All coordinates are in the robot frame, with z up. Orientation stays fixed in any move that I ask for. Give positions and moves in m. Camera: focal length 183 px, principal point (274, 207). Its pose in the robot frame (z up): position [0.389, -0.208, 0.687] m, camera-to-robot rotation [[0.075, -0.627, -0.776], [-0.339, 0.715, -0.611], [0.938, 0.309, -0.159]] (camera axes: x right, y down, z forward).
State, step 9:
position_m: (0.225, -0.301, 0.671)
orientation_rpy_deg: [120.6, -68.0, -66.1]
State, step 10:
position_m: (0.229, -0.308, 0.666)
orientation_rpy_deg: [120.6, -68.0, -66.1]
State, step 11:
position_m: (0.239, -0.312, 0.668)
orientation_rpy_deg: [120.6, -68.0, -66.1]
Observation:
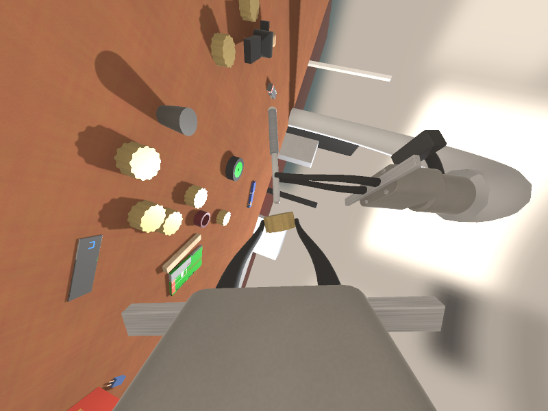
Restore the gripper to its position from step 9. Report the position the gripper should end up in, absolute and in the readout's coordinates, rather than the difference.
(0.225, -0.301, 0.671)
